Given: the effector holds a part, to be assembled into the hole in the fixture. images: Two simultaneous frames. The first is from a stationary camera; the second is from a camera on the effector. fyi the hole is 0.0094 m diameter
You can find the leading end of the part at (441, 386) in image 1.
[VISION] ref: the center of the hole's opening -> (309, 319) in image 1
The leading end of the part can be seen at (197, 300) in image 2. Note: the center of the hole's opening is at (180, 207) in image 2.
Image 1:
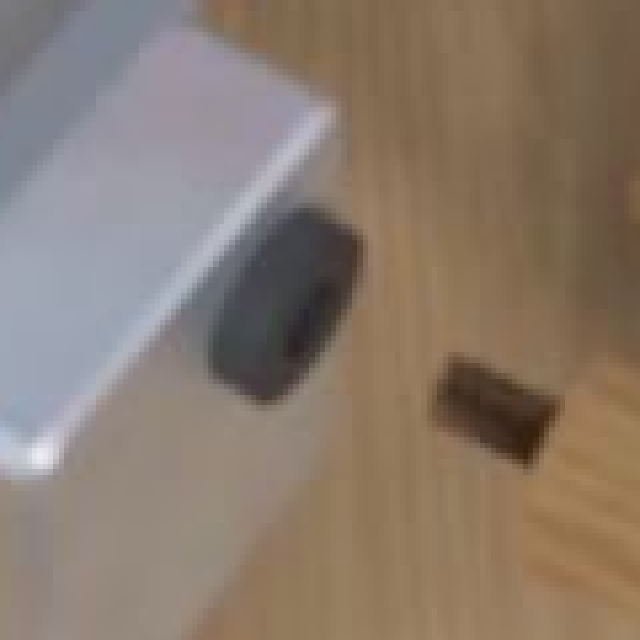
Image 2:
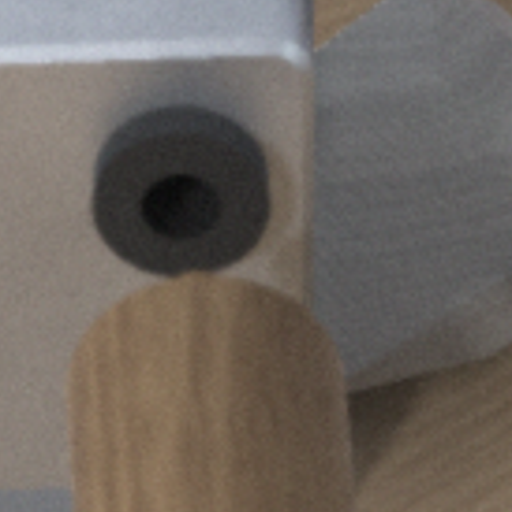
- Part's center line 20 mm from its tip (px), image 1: (614, 467)
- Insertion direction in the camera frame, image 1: [-0.82, -0.44, 0.35]
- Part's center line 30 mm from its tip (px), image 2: (212, 484)
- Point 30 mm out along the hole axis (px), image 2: (181, 383)
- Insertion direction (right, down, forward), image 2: [0.03, -0.50, 0.86]
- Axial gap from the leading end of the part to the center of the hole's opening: 15.1 mm
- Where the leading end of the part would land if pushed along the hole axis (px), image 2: (196, 218)
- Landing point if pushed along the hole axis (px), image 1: (319, 316)
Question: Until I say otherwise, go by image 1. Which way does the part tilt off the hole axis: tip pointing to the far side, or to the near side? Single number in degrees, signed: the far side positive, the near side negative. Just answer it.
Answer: 4
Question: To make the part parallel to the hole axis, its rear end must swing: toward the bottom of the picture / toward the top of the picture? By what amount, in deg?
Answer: Down, 4 deg
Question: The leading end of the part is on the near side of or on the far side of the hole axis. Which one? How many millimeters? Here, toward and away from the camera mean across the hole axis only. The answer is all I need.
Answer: Far side, 2.2 mm
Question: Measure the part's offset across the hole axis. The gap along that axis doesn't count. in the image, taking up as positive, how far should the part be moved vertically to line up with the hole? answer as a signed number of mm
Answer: -0.8 mm
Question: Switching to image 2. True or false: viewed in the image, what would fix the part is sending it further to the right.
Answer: False
